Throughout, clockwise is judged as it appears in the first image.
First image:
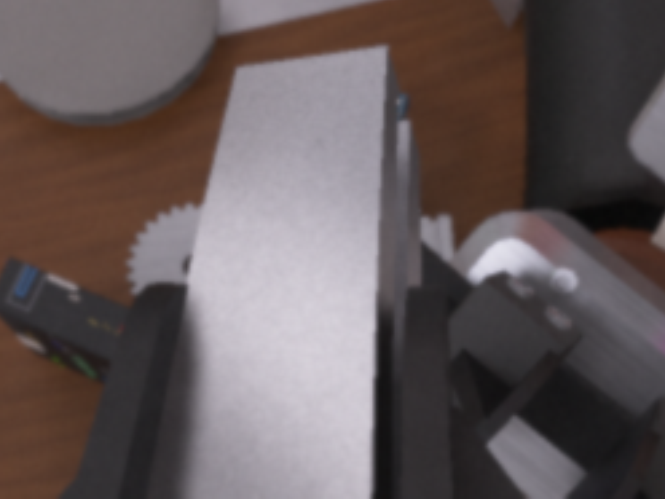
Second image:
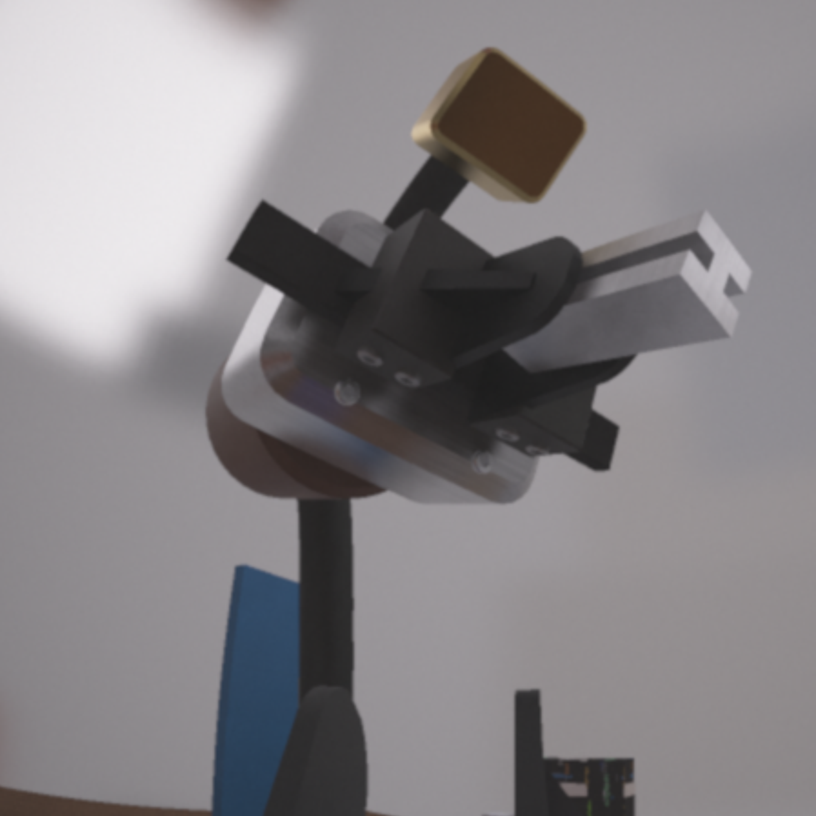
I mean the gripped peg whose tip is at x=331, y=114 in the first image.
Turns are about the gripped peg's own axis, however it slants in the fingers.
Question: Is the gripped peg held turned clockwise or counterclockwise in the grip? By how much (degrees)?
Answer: counterclockwise, 9 degrees
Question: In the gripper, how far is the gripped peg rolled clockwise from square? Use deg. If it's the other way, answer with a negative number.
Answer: -9
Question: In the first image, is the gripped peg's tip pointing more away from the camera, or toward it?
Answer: away
